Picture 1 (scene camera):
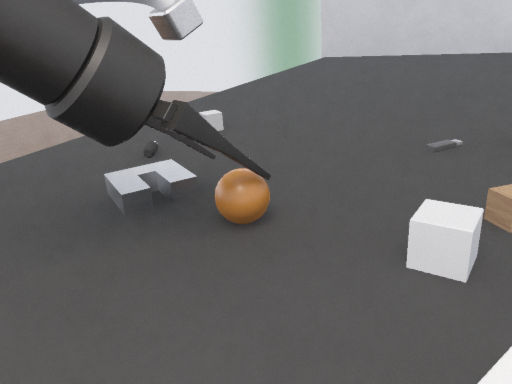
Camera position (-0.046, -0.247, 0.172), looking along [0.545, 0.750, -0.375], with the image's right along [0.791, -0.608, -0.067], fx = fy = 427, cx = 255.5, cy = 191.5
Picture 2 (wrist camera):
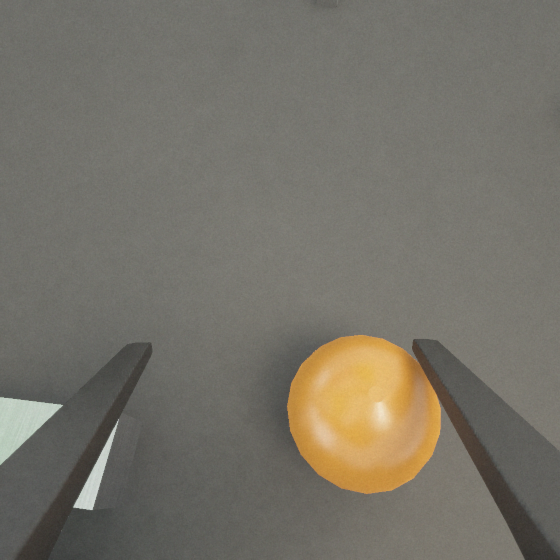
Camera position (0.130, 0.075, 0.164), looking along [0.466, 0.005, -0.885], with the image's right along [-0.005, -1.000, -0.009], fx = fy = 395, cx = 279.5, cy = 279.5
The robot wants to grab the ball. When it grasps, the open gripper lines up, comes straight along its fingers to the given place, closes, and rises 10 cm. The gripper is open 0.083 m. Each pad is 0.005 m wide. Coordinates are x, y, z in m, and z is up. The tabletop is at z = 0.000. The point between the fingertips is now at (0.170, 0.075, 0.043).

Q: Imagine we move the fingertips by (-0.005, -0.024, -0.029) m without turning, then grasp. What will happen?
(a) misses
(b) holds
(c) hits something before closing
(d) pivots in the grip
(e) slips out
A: b

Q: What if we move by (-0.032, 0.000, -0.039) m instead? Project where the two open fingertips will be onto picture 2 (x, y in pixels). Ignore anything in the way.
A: (170, 464) and (395, 461)

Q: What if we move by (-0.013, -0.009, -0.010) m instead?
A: (182, 396) and (437, 393)
